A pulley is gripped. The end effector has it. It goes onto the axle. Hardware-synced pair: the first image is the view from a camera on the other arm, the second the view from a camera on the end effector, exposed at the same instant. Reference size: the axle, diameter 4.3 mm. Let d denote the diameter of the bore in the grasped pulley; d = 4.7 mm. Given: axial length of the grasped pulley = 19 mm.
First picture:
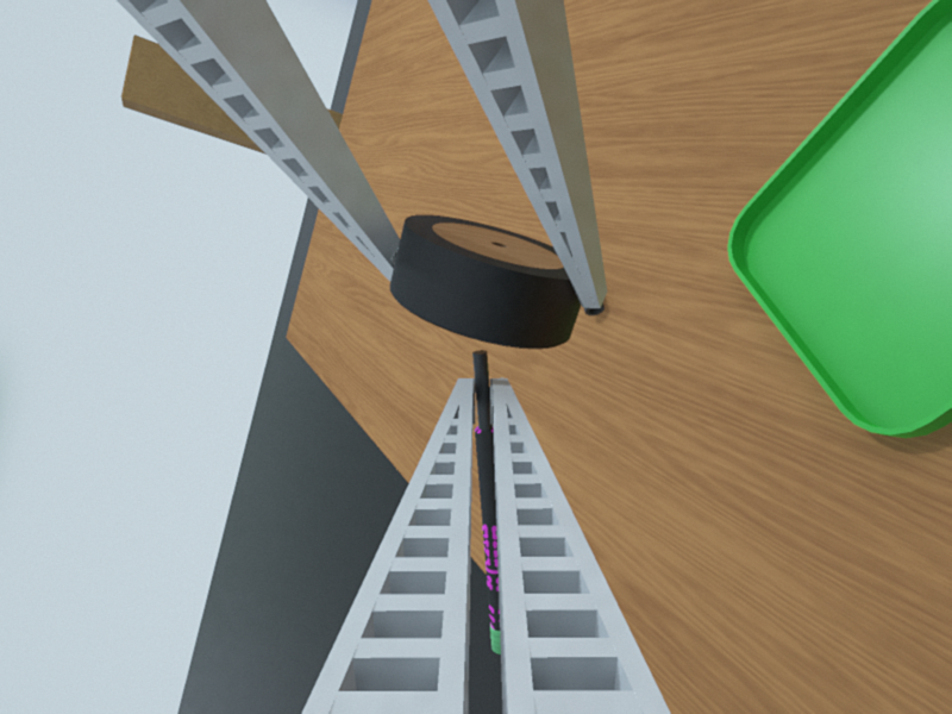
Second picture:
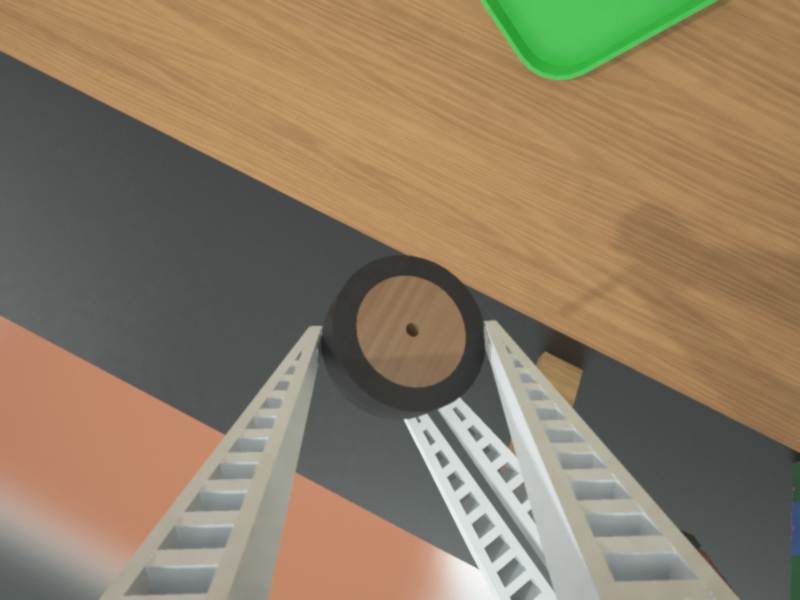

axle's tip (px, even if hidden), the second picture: [394, 354]
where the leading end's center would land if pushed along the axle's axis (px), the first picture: [483, 350]
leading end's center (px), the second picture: [394, 345]
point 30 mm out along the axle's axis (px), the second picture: [393, 342]

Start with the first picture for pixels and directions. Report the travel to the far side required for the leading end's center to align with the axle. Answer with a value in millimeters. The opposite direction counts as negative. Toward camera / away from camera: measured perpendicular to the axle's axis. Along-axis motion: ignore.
-1.6
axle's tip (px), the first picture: [479, 352]
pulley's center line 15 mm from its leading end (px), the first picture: [494, 259]
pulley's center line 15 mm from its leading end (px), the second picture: [408, 333]
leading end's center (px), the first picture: [480, 310]

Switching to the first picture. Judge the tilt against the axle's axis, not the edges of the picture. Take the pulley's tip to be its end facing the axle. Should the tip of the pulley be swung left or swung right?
It should be swung right.

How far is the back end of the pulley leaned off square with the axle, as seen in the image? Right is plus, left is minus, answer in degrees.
20°
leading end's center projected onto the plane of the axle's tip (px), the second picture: [394, 349]

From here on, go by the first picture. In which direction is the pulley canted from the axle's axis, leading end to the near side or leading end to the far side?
far side

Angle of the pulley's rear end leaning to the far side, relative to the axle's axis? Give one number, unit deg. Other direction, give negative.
-6

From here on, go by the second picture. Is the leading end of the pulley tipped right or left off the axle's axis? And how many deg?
left, 19 degrees

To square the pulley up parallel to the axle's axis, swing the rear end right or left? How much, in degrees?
left, 19 degrees
